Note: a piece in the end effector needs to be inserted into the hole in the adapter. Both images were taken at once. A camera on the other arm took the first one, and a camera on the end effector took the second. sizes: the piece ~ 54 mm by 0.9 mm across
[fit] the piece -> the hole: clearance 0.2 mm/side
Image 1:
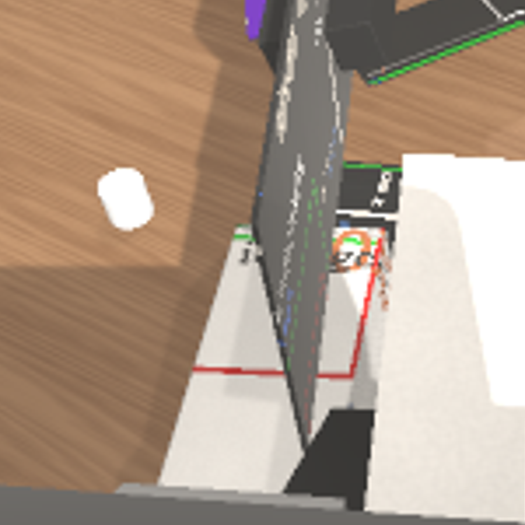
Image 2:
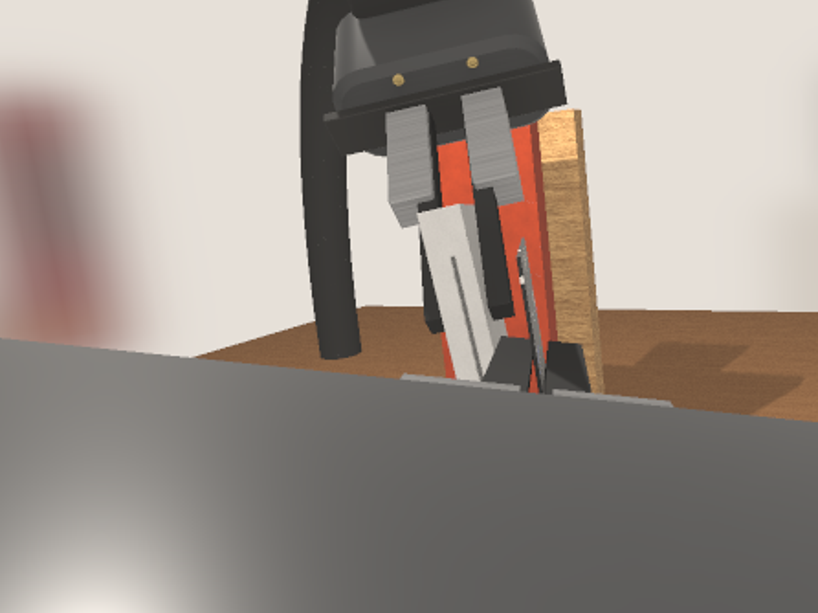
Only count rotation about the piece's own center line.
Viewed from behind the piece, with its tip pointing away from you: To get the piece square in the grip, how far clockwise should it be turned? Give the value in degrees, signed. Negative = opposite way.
15
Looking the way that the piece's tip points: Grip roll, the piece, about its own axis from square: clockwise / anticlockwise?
Anticlockwise
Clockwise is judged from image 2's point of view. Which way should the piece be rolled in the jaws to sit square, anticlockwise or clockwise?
Clockwise
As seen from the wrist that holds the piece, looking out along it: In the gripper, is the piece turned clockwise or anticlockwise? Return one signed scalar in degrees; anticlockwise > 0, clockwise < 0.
15
